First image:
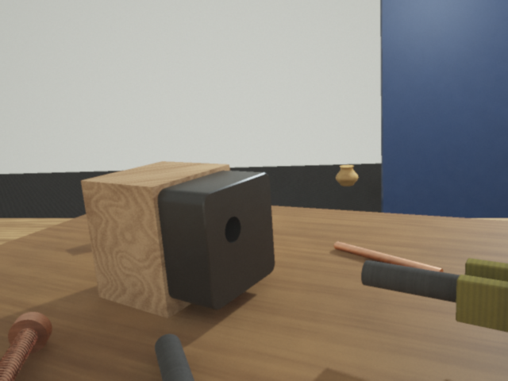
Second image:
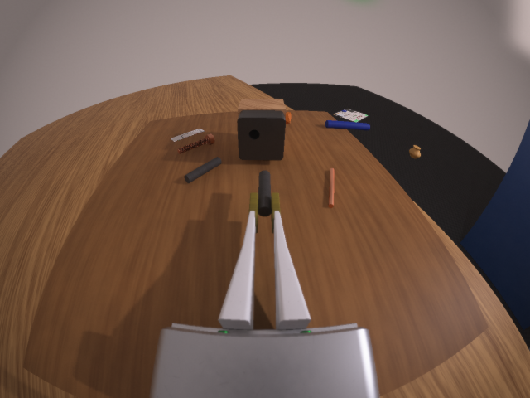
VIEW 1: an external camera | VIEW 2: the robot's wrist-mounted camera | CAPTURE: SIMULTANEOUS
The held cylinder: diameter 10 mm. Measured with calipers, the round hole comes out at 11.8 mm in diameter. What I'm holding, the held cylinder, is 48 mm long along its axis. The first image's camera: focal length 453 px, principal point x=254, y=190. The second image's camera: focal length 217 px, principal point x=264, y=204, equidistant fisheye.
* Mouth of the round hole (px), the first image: x=233, y=229
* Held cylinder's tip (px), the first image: x=365, y=272
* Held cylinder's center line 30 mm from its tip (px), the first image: x=445, y=286
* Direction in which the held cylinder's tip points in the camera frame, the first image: [-0.83, -0.07, 0.55]
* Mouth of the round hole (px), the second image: x=254, y=134
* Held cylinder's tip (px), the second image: x=264, y=174
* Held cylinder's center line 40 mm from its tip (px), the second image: x=264, y=204
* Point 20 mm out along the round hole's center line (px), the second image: x=253, y=142
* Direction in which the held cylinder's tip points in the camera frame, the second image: [0.00, -0.67, 0.75]
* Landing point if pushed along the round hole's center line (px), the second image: x=264, y=146
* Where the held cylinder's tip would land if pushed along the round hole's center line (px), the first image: x=249, y=252
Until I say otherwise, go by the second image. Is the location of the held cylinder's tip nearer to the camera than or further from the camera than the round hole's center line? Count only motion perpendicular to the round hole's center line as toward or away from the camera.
Further
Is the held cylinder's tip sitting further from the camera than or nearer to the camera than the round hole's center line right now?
Further
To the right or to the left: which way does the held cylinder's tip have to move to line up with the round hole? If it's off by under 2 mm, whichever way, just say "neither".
Left
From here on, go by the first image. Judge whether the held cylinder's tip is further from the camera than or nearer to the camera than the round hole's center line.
Further
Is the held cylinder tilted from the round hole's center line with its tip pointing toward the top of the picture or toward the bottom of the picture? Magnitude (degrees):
0°
